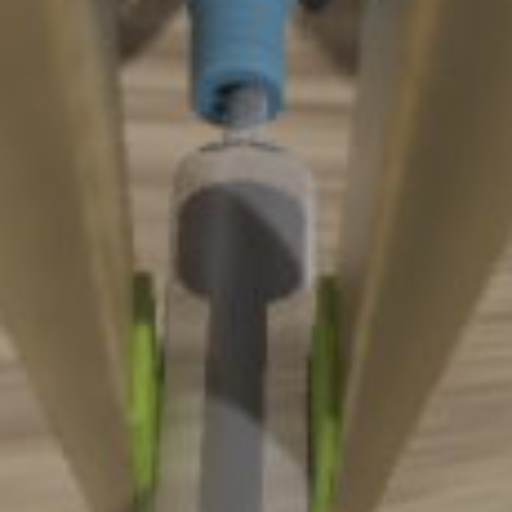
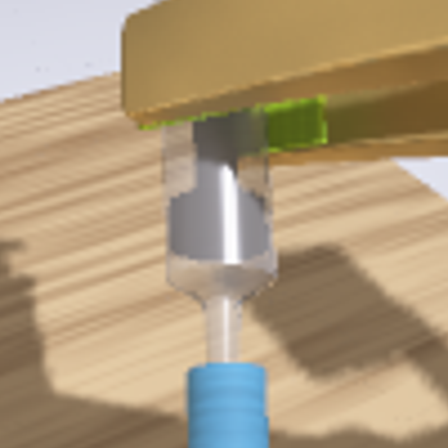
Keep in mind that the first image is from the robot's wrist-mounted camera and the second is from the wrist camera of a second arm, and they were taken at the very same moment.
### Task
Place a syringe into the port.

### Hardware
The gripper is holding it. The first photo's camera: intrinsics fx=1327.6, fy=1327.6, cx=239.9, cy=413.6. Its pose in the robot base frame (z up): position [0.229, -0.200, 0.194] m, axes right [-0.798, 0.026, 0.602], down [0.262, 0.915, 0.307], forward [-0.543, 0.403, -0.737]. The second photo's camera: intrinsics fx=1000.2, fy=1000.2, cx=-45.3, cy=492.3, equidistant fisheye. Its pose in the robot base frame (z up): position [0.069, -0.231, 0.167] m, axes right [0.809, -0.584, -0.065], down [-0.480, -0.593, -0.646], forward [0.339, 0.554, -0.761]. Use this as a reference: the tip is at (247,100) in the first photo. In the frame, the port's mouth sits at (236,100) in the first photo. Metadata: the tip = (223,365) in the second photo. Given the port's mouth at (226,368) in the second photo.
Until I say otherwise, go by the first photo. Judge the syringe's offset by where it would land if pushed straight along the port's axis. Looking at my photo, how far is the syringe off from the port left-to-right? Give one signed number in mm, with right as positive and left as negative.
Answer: +1.1 mm

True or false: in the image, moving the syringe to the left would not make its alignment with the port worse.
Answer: True

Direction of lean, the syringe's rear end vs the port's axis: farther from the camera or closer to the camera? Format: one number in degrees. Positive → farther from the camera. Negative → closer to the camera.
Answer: 0

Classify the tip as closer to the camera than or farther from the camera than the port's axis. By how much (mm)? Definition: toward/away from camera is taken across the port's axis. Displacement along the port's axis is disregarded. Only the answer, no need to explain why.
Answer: 0.2 mm closer

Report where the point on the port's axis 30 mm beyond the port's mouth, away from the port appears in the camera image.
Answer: (234,346)

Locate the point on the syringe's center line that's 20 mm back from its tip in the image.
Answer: (240,258)

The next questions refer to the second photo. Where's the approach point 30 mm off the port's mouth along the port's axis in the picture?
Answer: (214,146)

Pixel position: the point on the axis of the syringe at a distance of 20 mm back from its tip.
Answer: (218,214)

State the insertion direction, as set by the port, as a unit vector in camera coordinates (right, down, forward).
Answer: [0.00, 1.00, -0.04]

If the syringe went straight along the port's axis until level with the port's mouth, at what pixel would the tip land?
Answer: (223,367)

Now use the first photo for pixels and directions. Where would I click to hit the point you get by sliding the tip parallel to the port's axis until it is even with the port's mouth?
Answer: (247,99)
